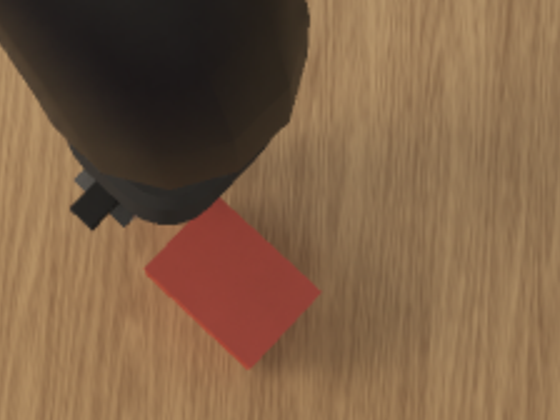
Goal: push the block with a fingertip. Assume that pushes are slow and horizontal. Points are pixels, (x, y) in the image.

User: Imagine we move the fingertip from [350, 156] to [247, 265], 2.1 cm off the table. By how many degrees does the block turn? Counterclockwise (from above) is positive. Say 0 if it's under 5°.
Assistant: 0
